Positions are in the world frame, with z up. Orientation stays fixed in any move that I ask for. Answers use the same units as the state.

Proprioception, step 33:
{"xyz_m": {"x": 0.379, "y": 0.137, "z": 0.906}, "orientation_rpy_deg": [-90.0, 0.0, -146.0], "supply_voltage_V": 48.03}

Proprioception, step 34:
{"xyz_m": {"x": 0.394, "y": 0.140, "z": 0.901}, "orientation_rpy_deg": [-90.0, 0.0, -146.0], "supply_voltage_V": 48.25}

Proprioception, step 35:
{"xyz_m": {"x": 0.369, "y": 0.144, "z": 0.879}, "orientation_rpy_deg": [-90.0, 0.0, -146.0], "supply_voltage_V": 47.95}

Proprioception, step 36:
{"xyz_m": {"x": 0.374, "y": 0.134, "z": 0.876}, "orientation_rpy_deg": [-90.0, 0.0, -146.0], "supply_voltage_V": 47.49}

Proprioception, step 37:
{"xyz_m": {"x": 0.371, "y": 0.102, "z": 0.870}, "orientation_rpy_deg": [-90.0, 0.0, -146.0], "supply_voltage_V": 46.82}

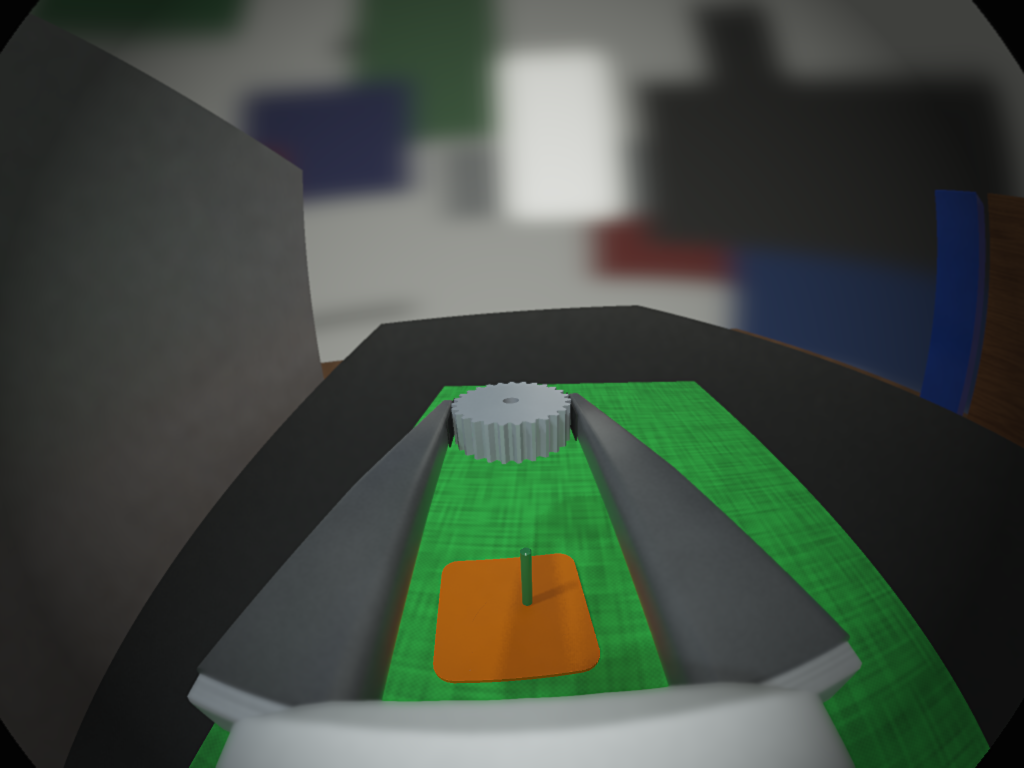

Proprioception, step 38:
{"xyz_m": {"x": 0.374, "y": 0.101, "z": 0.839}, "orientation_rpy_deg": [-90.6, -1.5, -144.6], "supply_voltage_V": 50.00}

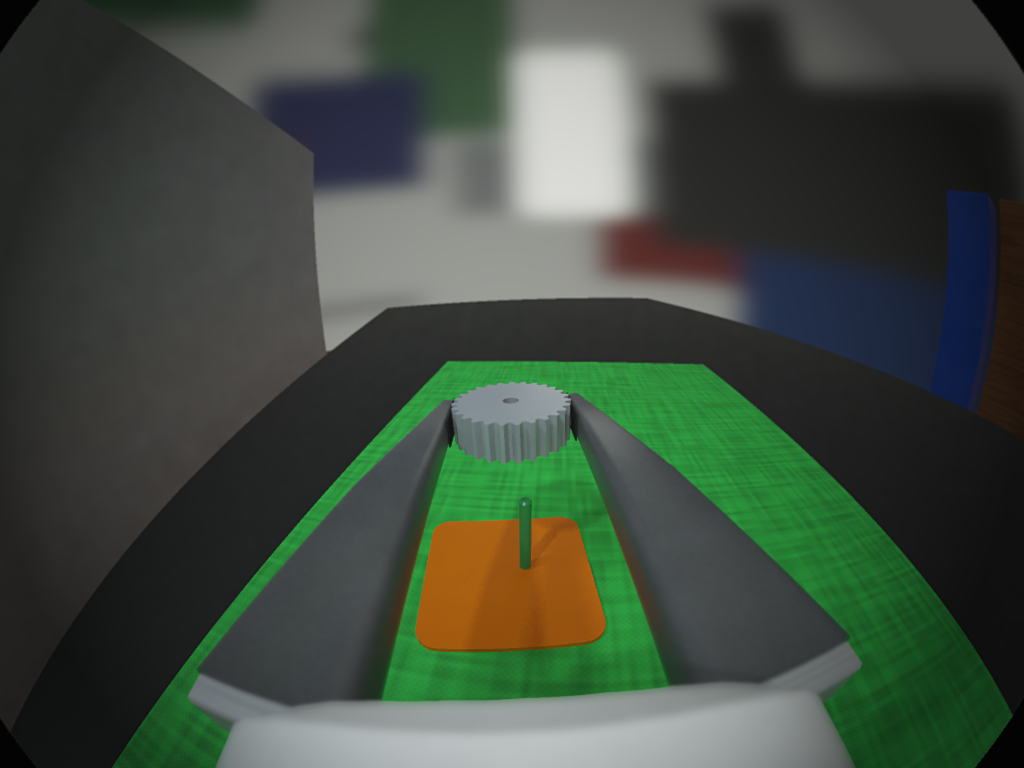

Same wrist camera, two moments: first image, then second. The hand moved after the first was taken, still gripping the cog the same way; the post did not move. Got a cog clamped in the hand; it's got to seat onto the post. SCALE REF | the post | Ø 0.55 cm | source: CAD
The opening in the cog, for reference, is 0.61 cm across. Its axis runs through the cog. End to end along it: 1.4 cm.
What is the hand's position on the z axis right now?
0.839

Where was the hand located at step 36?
{"x": 0.374, "y": 0.134, "z": 0.876}

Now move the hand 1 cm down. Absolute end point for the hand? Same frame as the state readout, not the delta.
{"x": 0.374, "y": 0.101, "z": 0.829}

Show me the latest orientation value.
[-90.6, -1.5, -144.6]
